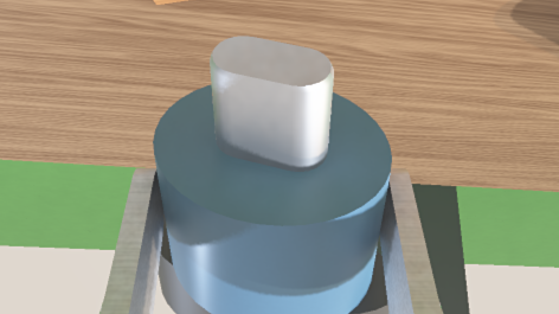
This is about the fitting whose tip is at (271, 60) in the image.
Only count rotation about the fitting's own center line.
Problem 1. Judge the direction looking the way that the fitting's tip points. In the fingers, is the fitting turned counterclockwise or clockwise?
Counterclockwise
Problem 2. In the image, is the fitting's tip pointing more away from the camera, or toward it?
Toward
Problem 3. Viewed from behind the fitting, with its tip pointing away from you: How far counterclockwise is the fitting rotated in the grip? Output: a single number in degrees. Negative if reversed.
+18
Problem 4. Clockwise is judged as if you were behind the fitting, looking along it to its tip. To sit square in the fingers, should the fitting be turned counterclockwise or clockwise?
Clockwise
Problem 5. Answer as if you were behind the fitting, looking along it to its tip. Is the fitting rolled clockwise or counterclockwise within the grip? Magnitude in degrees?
Counterclockwise, 18 degrees
